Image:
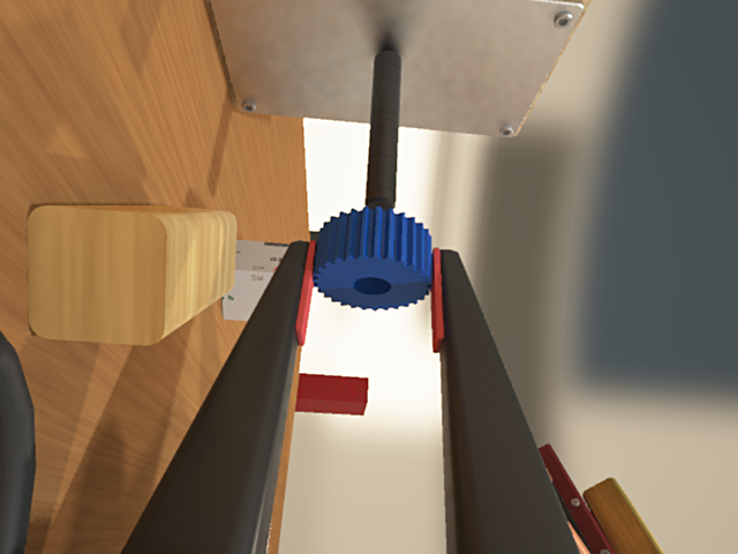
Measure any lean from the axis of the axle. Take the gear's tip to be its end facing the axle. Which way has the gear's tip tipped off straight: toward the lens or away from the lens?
Away from the lens, by 7°.
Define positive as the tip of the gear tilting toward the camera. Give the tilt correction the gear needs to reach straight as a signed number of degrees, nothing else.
7
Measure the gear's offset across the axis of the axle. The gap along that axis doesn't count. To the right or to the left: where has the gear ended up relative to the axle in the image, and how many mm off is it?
To the left, 1.1 mm
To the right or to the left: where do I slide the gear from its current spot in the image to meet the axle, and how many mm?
To the right, 1.1 mm
